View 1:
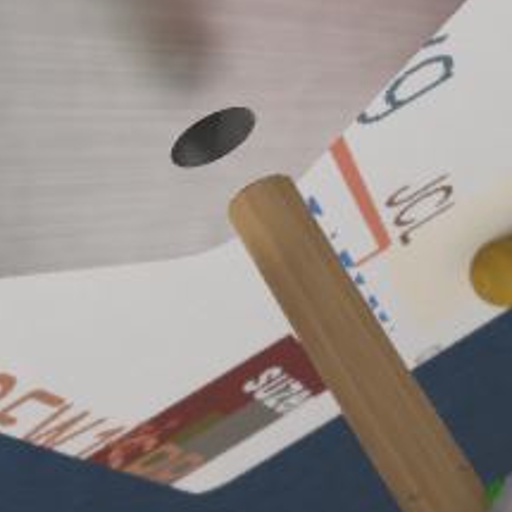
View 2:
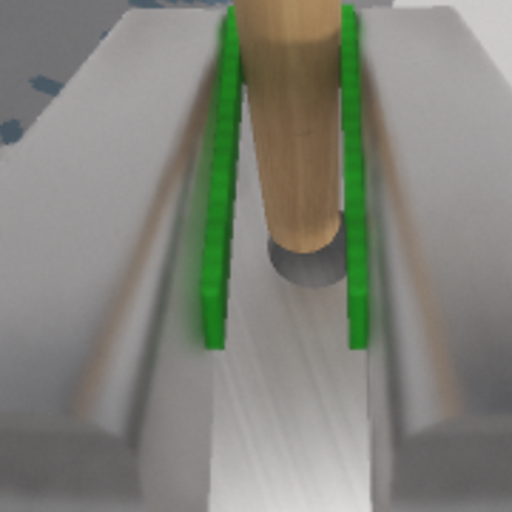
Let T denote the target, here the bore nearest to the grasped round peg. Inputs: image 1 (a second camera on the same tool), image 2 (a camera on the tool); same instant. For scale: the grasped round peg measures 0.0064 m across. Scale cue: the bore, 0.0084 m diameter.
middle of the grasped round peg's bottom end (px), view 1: (258, 195)
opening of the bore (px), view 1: (213, 137)
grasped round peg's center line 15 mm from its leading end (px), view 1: (345, 341)
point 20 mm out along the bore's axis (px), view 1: (324, 328)
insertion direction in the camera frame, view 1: [-0.54, -0.78, 0.32]
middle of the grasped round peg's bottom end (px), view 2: (303, 219)
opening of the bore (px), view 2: (314, 245)
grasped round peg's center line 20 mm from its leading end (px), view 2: (297, 138)
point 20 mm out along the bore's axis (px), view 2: (310, 173)
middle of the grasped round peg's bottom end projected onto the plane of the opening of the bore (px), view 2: (304, 241)
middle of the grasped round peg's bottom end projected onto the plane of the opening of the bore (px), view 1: (222, 132)
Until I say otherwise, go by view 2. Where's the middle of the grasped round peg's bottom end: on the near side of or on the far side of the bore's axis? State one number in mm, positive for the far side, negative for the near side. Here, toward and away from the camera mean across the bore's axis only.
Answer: 0.4
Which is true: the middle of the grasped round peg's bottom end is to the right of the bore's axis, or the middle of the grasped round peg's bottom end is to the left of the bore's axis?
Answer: left
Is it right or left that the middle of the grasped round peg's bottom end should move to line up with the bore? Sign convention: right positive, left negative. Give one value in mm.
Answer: 0.8
